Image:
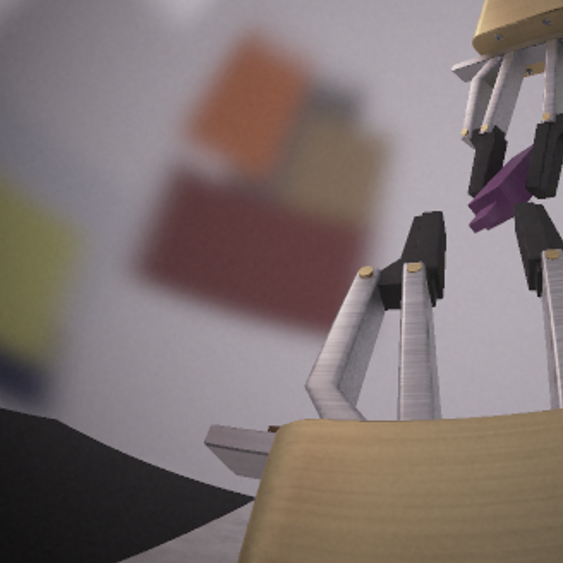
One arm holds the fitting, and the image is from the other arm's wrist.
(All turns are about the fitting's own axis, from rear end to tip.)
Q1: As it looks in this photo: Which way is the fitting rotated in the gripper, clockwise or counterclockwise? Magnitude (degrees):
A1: counterclockwise, 21°

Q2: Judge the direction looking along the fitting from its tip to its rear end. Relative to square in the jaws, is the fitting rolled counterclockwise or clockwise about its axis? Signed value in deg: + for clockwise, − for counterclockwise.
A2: -21

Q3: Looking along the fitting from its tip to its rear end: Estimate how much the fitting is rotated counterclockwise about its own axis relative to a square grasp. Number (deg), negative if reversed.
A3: +21
